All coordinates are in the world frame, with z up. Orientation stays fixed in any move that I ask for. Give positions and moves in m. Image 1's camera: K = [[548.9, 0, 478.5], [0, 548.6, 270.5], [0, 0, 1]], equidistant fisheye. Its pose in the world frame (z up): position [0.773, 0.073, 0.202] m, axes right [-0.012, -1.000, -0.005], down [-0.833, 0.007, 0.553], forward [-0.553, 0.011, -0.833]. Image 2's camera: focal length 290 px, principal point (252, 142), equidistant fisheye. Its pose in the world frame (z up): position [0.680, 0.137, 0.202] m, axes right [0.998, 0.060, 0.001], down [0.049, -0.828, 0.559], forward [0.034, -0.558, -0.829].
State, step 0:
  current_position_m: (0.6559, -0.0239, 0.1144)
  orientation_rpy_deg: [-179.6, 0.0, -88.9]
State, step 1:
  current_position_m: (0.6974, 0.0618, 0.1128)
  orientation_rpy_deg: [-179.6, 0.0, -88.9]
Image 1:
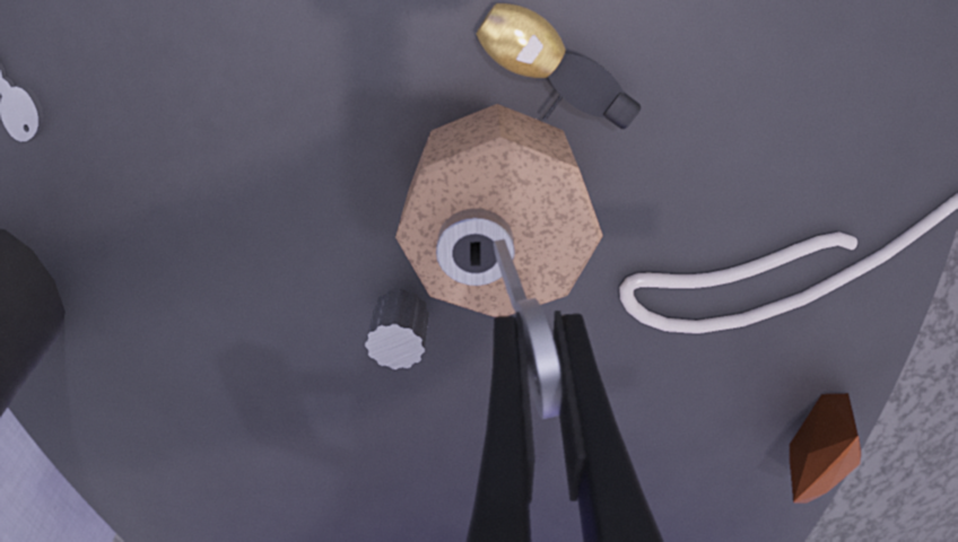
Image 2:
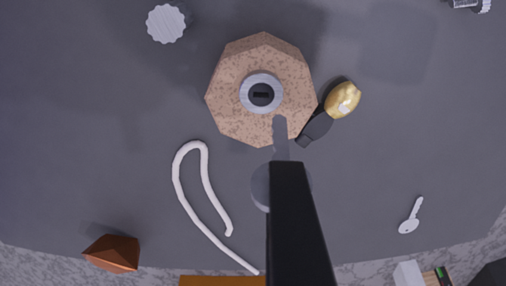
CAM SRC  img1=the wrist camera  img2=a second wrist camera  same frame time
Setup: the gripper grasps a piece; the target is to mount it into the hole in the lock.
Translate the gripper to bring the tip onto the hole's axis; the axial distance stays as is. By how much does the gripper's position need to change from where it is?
(-0.0088, 0.0066, 0.0000)

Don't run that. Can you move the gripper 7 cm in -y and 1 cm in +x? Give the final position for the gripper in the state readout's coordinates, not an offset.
(0.7074, -0.0082, 0.1128)

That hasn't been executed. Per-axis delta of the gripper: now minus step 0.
(0.0415, 0.0857, -0.0016)
